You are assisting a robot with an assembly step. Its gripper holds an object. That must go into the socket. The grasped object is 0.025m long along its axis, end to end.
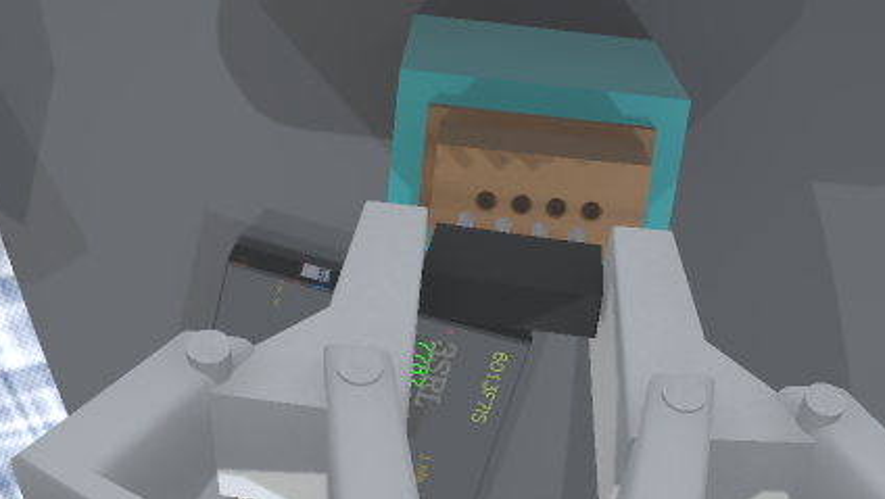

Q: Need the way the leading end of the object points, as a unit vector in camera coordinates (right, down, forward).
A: [0.05, -0.23, 0.97]

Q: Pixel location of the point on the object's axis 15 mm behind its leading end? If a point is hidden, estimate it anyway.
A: (514, 271)

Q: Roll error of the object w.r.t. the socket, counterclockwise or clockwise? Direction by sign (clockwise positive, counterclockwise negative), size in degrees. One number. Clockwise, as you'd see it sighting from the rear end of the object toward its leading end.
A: 0

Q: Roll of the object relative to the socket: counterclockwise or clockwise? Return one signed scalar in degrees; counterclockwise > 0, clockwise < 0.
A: 0

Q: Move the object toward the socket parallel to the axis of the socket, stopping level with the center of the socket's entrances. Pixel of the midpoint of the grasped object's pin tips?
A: (519, 204)

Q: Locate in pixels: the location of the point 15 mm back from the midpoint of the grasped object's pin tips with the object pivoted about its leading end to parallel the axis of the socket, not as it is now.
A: (525, 273)

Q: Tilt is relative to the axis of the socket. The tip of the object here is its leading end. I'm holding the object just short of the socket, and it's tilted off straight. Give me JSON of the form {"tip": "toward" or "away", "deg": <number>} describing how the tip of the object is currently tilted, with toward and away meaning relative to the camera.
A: {"tip": "away", "deg": 2}

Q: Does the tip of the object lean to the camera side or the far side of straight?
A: It leans to the far side, by 2°.

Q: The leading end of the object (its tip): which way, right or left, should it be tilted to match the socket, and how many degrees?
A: Left, 5°

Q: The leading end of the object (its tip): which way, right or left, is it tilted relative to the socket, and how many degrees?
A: Right, 5°

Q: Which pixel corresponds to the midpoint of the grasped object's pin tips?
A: (521, 226)

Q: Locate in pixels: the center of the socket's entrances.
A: (538, 206)
